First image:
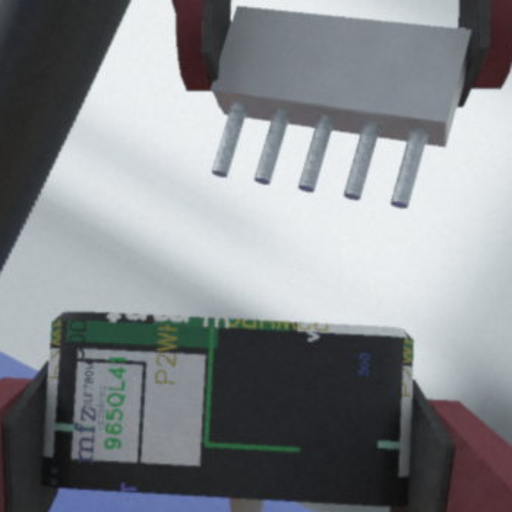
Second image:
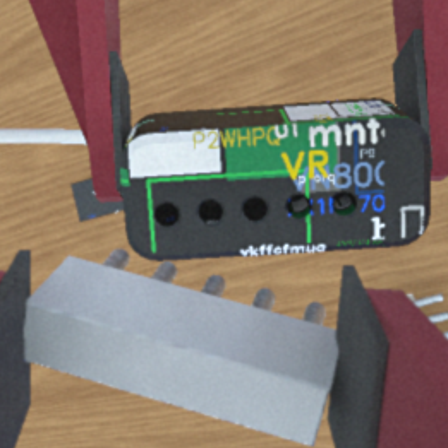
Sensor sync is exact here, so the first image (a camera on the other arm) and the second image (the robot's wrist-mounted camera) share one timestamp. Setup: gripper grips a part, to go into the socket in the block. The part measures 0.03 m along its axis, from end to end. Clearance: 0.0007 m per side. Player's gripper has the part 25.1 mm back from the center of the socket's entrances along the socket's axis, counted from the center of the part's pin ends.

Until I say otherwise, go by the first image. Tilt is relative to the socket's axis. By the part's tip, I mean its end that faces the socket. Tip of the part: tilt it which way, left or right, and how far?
13° to the right
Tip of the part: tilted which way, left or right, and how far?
13° to the left
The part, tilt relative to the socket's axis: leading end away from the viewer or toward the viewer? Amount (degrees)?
5 deg toward
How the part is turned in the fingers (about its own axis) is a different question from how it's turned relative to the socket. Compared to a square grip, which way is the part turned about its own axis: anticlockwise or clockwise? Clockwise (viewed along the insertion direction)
clockwise
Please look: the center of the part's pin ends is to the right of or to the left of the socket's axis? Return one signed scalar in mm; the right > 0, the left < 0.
7.3
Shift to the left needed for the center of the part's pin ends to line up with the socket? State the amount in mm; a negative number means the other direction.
7.3
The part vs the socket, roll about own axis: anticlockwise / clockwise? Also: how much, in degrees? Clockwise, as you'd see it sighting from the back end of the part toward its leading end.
15 deg clockwise
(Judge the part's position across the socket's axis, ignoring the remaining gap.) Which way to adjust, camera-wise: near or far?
Near.
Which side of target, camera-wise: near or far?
Far.
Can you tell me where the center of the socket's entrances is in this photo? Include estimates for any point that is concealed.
(255, 329)
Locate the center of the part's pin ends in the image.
(306, 189)
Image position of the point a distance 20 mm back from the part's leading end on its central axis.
(336, 83)
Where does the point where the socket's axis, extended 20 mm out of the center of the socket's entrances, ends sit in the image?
(261, 208)
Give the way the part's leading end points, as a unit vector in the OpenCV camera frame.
[-0.28, 0.95, -0.12]
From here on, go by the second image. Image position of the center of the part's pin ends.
(216, 283)
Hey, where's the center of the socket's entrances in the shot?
(255, 210)
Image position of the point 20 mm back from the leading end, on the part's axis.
(185, 340)
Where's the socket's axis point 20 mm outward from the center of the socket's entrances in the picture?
(261, 240)
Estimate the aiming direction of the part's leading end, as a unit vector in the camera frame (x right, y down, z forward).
[0.26, -0.36, 0.89]
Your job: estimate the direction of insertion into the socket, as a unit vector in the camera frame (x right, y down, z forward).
[0.04, -0.29, 0.96]
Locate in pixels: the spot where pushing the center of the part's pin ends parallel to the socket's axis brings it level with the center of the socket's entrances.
(214, 239)
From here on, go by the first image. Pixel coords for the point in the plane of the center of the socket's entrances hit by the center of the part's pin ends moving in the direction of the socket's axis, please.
(299, 334)
